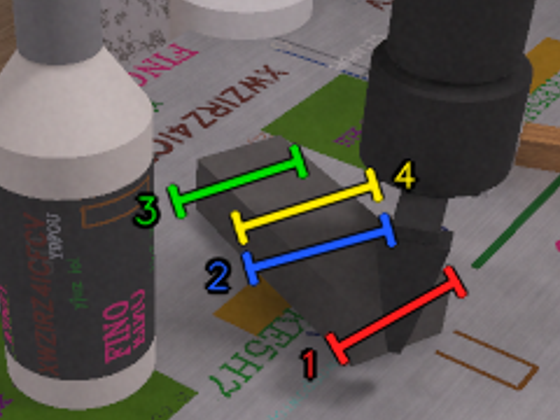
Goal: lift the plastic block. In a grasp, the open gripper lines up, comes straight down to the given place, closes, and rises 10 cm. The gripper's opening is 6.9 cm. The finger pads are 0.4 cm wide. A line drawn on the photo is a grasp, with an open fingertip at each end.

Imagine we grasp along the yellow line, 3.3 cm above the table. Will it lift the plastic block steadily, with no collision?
No.
